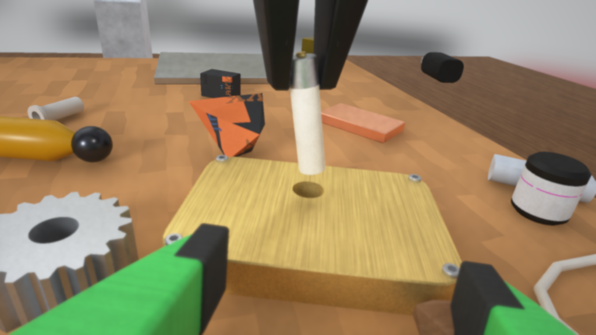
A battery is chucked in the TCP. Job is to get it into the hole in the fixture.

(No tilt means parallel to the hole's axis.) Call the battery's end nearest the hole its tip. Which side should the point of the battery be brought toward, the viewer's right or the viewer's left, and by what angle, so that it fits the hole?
The viewer's left, 10°

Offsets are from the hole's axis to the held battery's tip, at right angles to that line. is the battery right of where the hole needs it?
yes
